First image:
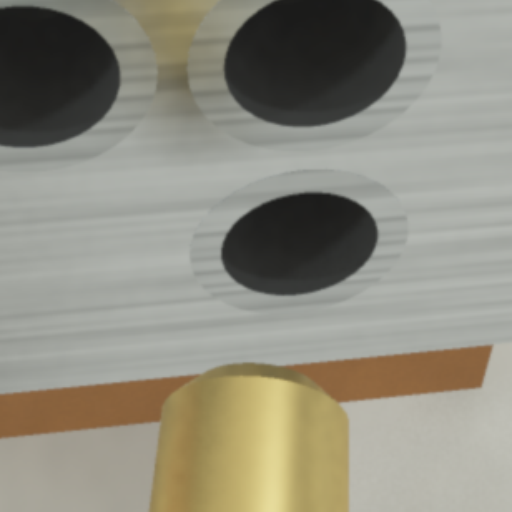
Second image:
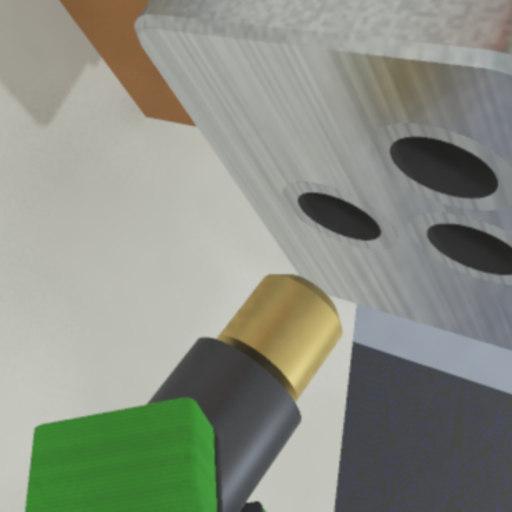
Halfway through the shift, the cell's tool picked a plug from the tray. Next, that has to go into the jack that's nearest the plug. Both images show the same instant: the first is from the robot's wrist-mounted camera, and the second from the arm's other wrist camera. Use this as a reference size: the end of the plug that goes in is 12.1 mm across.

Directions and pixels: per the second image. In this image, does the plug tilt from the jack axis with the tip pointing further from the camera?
Yes

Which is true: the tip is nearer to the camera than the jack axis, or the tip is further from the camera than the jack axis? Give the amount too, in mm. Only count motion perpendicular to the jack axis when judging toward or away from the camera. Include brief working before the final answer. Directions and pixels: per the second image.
The second image: tip at [309, 297], jack at [338, 216]
The first image: tip at [257, 393], jack at [299, 245]
Let g be the gap along the axis, d the offset away from the second image's camera, and s the offset to the right in the second image
s ≈ 0.7 mm
In the second image it looks 11.0 mm out along the axis: 0.92 g + 0.38 d = 11.0
In the first image it looks -4.7 mm across the axis (right is positive): 0.79 d + 0.61 s = -4.7
Solving: g = 14.6 mm, d = -6.5 mm
Answer: Nearer, 6.5 mm
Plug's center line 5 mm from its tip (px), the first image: [251, 469]
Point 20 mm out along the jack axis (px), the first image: [350, 489]
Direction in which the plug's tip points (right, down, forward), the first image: [0.07, -0.71, 0.70]
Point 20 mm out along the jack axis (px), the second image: [282, 343]
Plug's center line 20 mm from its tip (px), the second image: [218, 420]
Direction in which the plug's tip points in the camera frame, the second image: [0.62, -0.64, 0.45]
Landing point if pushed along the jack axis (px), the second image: [351, 201]
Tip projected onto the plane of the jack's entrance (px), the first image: [231, 221]
